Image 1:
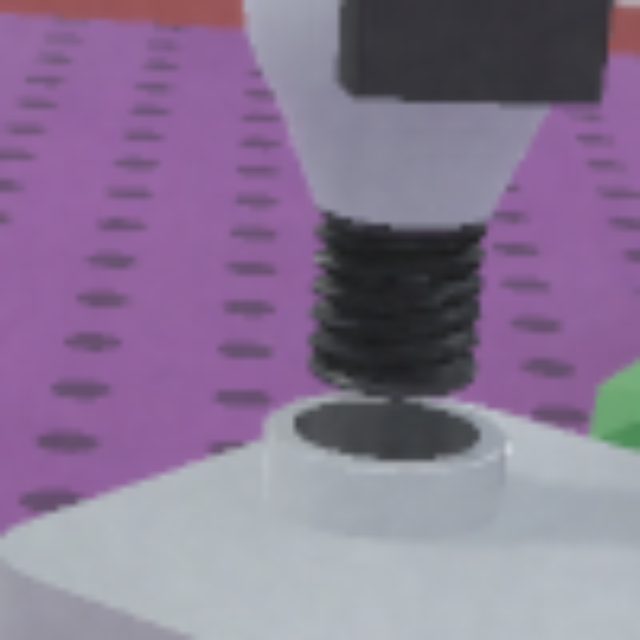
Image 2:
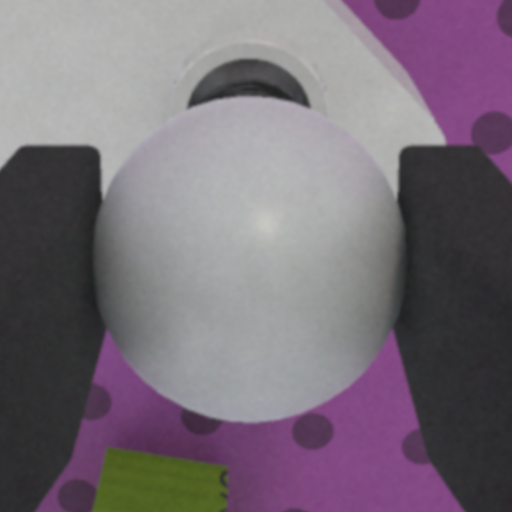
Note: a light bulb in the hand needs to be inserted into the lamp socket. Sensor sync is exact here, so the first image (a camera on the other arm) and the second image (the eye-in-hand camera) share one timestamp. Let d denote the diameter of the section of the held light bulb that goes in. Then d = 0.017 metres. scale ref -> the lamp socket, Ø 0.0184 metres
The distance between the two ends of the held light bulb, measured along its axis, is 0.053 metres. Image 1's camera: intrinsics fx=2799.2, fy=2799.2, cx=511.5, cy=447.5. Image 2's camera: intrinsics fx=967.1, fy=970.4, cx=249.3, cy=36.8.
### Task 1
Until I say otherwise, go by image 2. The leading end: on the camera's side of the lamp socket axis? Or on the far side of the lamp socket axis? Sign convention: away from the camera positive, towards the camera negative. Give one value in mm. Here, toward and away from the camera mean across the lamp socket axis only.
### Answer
0
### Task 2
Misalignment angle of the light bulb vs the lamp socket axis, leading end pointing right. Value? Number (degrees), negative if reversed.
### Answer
0
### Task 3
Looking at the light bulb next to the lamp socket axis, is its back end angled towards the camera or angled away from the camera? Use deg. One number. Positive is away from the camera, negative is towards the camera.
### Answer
0
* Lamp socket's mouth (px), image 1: (387, 429)
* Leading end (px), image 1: (391, 374)
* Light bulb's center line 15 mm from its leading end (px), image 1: (401, 224)
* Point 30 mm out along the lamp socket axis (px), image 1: (408, 128)
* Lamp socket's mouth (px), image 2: (248, 119)
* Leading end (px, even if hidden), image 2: (249, 132)
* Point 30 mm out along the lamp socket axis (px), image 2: (248, 204)
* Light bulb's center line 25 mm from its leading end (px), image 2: (249, 206)
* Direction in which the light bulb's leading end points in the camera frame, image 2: [0.00, -0.24, 0.97]
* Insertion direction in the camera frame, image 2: [0.00, -0.24, 0.97]
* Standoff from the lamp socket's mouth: 6 mm
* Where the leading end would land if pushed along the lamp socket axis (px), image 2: (249, 119)
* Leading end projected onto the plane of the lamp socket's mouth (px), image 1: (387, 428)
